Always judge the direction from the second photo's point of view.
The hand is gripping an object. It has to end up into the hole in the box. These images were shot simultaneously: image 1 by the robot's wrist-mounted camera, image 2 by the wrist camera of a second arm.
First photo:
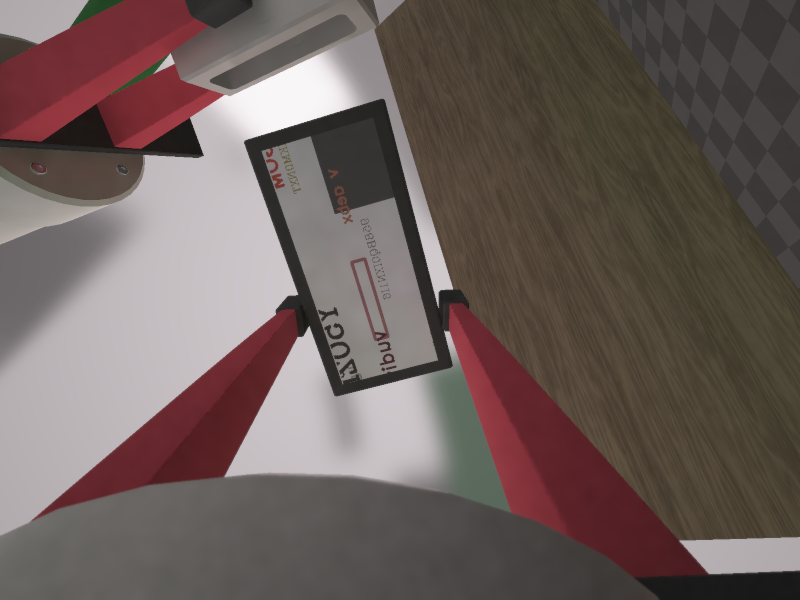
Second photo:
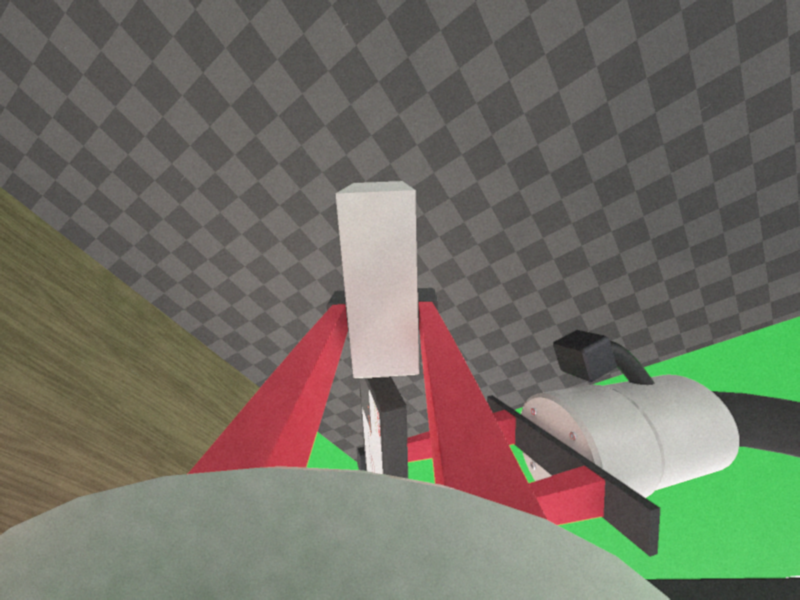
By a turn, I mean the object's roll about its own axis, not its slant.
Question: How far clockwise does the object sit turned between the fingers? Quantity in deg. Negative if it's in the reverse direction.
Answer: 1
